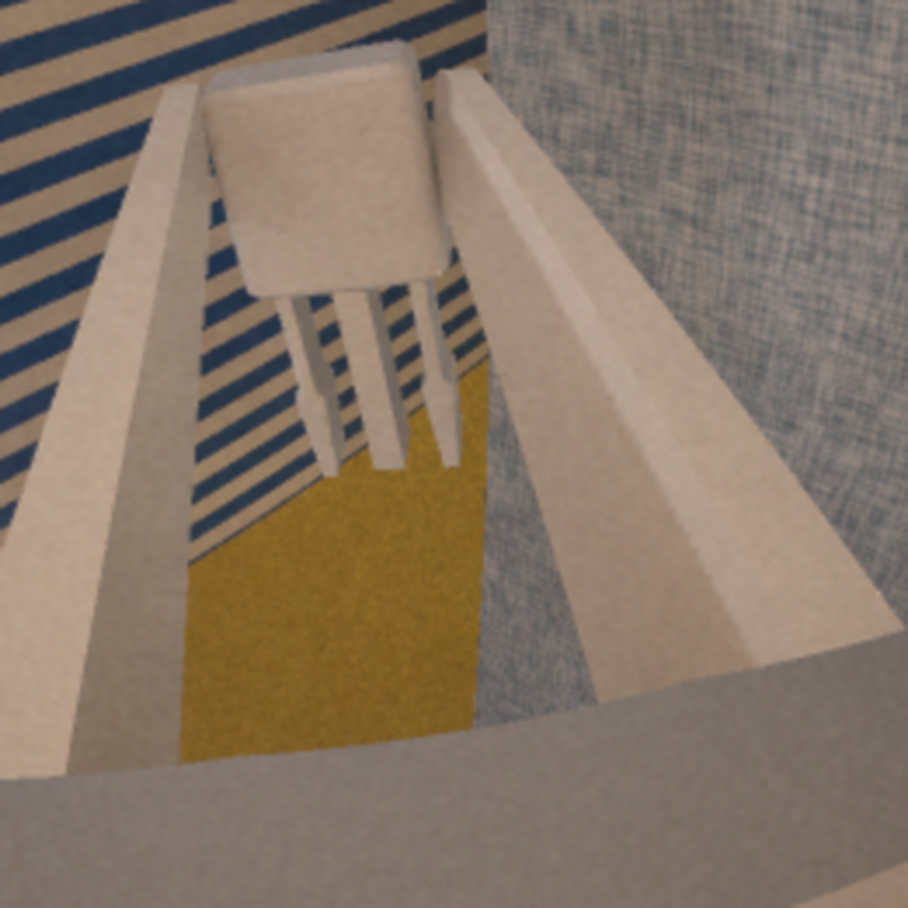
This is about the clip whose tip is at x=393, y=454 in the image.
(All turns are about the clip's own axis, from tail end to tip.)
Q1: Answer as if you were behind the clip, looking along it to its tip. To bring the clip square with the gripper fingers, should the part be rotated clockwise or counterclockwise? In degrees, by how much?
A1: counterclockwise, 12°
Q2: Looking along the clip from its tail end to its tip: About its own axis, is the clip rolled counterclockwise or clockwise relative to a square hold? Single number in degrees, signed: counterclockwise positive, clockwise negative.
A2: -12
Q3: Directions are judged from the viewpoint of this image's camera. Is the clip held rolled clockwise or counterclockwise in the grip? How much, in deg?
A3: clockwise, 12°
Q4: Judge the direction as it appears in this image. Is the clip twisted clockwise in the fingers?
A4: yes
